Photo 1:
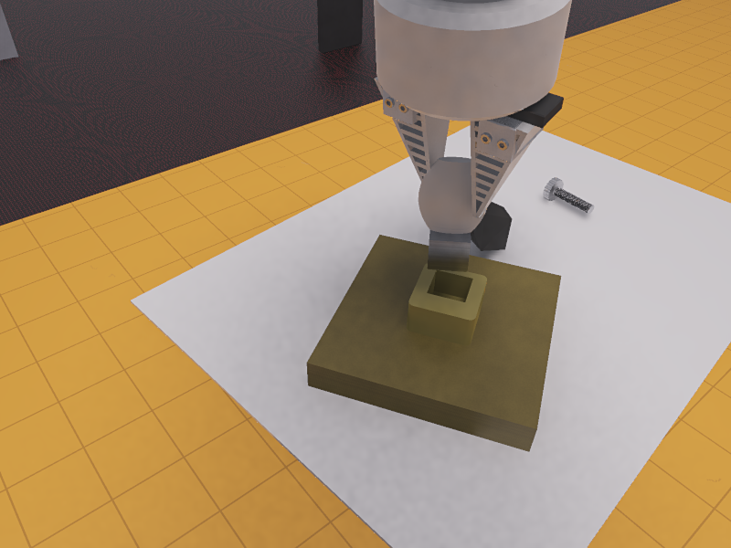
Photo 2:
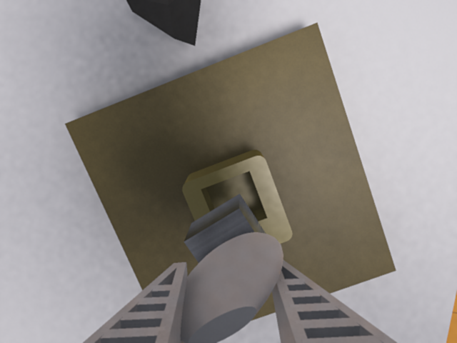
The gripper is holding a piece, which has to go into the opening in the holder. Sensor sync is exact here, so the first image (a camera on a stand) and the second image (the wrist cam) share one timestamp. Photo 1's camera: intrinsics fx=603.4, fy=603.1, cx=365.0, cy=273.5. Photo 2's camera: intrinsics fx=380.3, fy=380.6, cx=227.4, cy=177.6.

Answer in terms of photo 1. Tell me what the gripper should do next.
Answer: Tilt the piece's rear end 2° to the right, pivoting on its tip. Turn it 12° clockwise, as seen from its rear end. Shift the piece 3.7 mm to the right and 3.3 mm away from the viewer. Then push it straight in.
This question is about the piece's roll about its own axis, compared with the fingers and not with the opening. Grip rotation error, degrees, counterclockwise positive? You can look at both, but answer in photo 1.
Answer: +30°
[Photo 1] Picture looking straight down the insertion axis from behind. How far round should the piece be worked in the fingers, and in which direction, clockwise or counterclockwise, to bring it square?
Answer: 30° clockwise
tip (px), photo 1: x=447, y=259
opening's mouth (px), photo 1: x=450, y=285
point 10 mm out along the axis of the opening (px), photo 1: x=452, y=272
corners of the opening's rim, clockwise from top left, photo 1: x=436, y=269, x=473, y=278, x=465, y=302, x=426, y=293
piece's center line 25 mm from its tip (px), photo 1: x=451, y=222
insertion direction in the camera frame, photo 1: [-0.03, 0.77, 0.64]
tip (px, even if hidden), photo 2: x=231, y=230
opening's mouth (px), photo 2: x=234, y=203
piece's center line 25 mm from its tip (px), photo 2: x=228, y=257
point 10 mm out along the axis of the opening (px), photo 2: x=234, y=210
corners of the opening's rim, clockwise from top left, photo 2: x=200, y=189, x=249, y=170, x=267, y=218, x=219, y=235
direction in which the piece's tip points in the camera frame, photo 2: [0.04, -0.21, 0.98]
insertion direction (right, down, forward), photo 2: [0.00, -0.20, 0.98]
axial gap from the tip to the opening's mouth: 21.8 mm
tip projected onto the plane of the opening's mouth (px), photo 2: x=230, y=214
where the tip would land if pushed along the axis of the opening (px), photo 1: x=443, y=288
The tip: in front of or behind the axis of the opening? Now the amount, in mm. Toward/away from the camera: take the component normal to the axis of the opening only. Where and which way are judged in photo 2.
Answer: behind, 4.7 mm
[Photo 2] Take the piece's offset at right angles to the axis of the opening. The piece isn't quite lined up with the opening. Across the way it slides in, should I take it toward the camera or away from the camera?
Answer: toward
